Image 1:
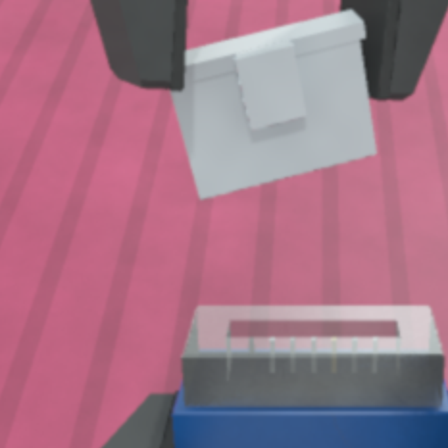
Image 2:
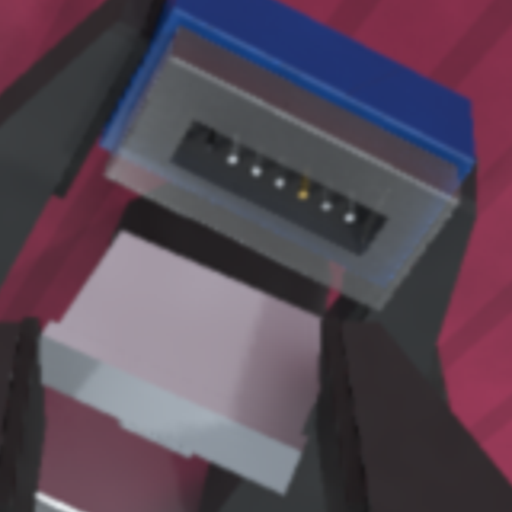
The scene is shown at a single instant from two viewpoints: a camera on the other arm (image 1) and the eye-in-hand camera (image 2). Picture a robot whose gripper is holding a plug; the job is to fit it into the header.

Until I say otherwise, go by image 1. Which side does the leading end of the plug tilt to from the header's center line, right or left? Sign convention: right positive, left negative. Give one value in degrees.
+10

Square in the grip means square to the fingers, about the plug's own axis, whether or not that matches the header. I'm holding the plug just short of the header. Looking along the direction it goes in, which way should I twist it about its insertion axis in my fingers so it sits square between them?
Counterclockwise

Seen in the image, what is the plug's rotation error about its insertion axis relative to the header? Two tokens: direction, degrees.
anticlockwise 12

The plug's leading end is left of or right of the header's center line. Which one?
Left

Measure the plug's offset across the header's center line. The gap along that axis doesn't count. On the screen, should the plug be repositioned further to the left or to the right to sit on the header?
It should be repositioned further to the right.

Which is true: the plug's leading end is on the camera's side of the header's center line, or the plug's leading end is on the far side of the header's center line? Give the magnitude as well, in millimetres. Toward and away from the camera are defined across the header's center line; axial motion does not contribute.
0.4 mm to the camera's side

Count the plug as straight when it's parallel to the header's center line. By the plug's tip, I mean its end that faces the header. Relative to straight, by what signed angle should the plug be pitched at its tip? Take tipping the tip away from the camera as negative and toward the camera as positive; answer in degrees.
+10°
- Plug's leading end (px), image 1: [285, 170]
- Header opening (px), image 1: [313, 328]
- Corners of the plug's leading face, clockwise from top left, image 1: [196, 184], [366, 140], [377, 155], [200, 201]
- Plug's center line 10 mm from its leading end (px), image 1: [270, 98]
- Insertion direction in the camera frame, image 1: [0.00, 0.91, 0.42]
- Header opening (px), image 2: [278, 189]
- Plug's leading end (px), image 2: [227, 297]
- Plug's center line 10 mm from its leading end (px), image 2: [191, 361]
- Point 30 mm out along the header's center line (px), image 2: [256, 349]
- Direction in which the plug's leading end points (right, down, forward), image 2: [0.37, -0.54, 0.76]
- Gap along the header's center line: 23.5 mm
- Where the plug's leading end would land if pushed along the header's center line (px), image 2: [248, 178]
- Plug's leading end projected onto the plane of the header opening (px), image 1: [287, 330]

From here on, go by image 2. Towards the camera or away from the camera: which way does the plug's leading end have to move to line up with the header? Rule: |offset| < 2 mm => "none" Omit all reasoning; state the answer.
none

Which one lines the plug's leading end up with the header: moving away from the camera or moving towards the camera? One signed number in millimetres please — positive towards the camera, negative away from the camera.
-0.8
